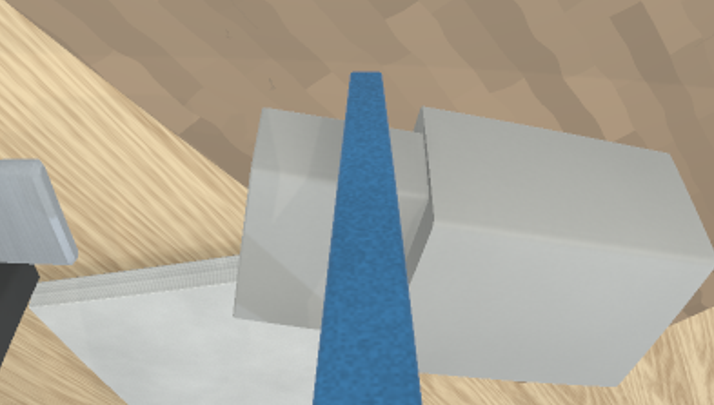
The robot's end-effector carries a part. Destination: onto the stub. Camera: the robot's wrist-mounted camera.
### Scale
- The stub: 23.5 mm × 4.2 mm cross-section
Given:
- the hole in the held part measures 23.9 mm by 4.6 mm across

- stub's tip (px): [60, 215]
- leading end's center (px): [245, 219]
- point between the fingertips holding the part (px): [366, 199]
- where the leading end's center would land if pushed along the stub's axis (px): [54, 217]
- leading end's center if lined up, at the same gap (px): [248, 216]
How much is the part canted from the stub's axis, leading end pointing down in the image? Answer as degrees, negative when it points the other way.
-9
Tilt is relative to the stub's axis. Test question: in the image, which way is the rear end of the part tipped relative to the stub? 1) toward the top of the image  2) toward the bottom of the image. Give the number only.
2
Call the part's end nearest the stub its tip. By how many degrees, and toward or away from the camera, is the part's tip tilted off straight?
9 degrees, toward the camera.
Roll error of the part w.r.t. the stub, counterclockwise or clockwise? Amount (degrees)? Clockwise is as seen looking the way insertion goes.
0°
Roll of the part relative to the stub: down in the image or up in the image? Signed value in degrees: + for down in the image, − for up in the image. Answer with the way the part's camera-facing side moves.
0
